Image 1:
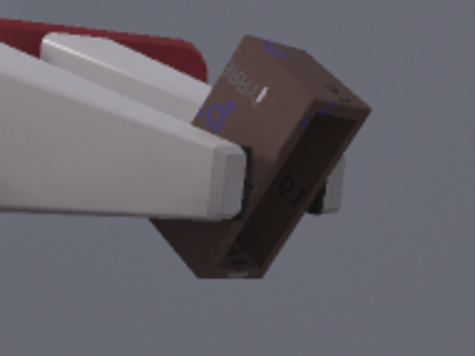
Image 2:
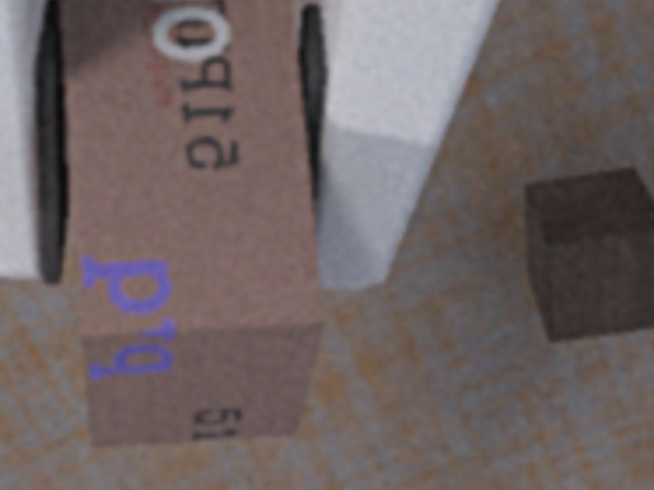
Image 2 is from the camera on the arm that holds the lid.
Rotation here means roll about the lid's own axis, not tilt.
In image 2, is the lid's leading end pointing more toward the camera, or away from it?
away
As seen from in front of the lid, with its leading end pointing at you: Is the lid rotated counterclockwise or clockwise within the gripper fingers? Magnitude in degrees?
clockwise, 6°
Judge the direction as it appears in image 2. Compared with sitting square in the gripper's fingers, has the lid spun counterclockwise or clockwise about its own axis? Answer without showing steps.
counterclockwise
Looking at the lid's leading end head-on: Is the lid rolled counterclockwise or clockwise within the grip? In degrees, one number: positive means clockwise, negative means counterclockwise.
+6
